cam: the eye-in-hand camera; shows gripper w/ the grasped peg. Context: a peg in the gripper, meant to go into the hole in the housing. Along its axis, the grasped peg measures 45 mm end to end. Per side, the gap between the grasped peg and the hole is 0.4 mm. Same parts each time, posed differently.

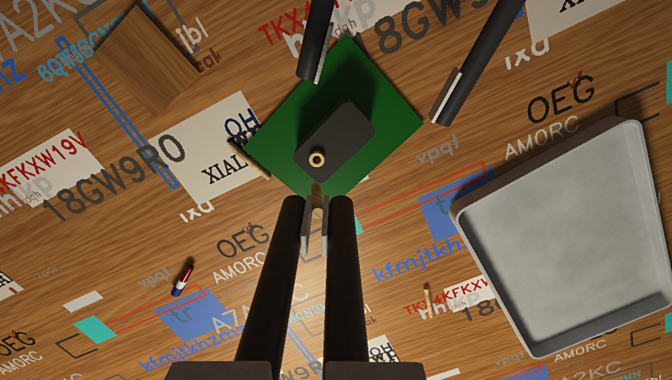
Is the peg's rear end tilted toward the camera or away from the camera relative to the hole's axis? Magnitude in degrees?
toward, 7°
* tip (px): (315, 186)
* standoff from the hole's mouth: 47 mm

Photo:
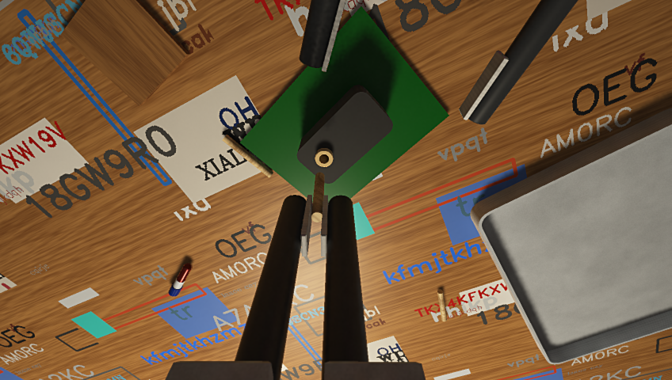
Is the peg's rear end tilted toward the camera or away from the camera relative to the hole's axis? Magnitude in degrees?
0°
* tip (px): (319, 176)
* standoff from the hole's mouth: 19 mm

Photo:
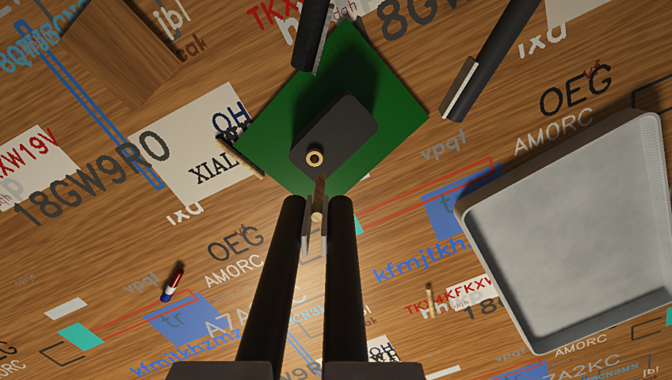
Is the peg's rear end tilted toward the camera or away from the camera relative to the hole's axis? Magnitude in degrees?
away, 2°
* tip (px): (321, 176)
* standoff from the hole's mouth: 29 mm

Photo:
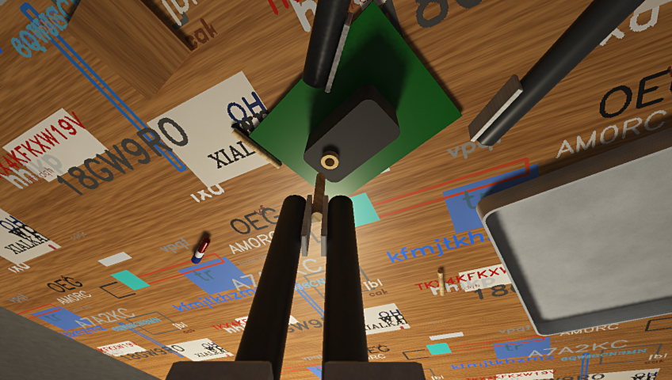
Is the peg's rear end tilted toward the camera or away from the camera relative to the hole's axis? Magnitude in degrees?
toward, 11°
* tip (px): (321, 176)
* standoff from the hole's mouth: 20 mm

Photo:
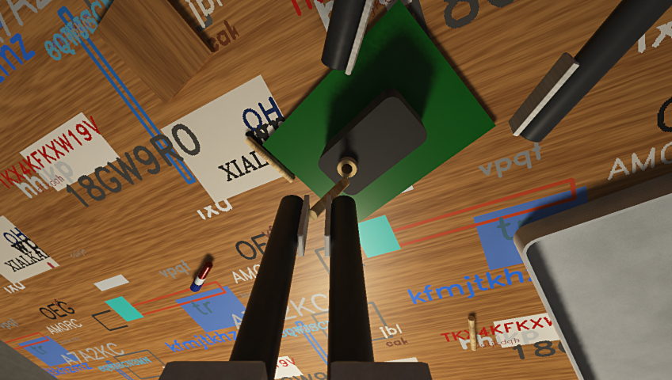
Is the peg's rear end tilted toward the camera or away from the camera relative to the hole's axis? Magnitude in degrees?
toward, 1°
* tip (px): (345, 181)
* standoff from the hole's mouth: 3 mm

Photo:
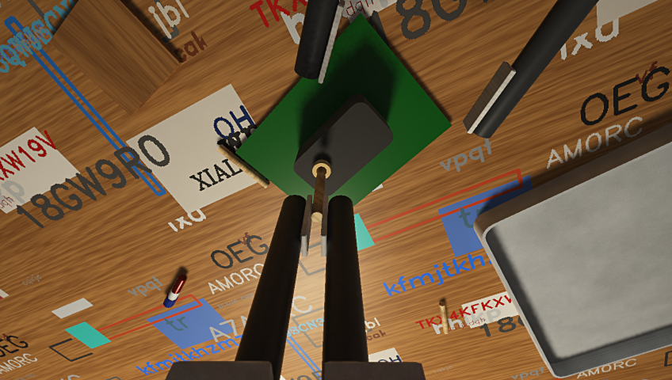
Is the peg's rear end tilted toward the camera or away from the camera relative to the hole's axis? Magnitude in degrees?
0°
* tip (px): (321, 176)
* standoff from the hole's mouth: 8 mm

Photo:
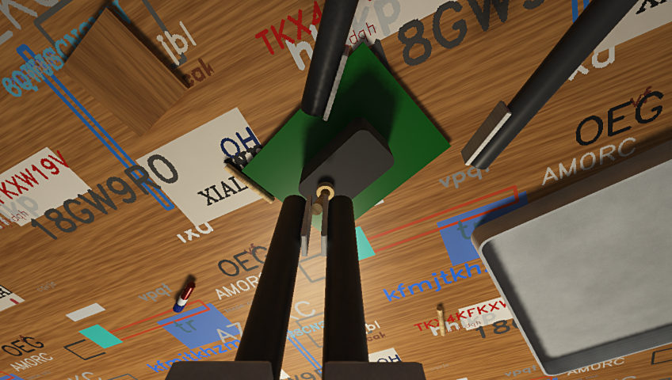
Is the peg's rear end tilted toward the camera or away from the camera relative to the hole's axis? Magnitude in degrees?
toward, 25°
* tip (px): (323, 198)
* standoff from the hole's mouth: 12 mm

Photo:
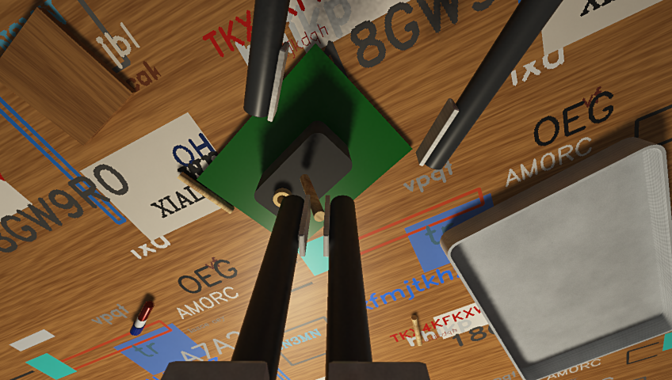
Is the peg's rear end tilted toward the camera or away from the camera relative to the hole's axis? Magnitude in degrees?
toward, 3°
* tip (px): (304, 178)
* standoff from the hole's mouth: 1 mm
